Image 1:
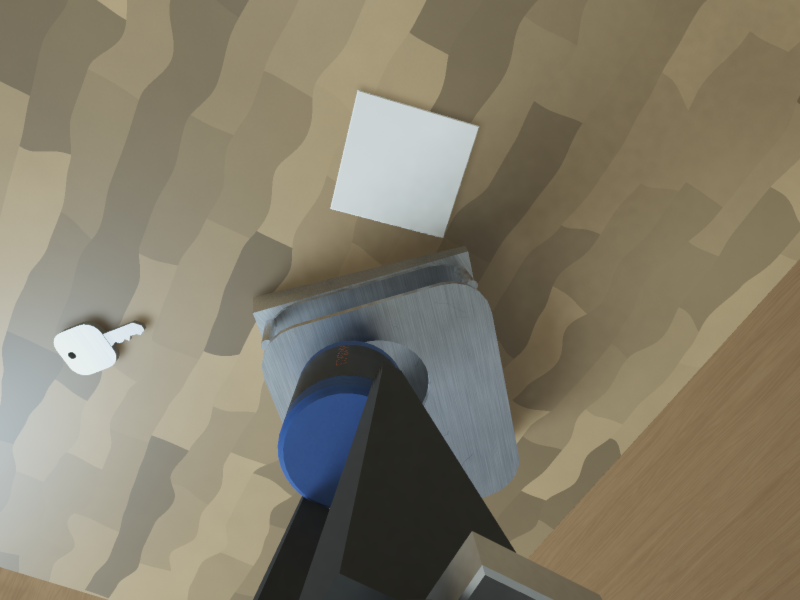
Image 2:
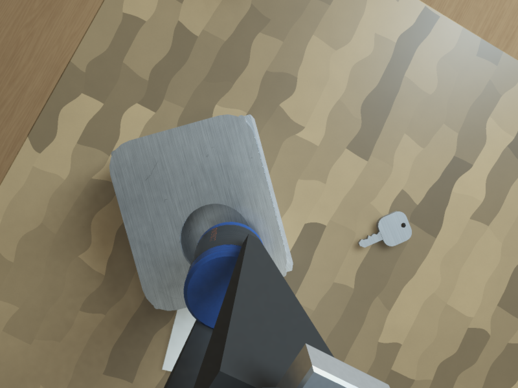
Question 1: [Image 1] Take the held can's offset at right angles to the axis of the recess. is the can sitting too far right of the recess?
no

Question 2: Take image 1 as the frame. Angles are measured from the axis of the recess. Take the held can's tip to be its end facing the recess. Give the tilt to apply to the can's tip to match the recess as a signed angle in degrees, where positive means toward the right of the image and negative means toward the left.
-4°

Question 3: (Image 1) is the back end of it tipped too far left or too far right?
left

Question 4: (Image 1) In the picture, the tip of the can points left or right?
right

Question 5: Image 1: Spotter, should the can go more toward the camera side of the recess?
No

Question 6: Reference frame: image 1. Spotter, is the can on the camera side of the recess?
Yes

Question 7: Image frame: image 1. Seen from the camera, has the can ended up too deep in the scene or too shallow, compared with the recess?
Too shallow

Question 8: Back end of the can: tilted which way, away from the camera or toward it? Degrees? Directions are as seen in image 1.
Toward the camera, 11°
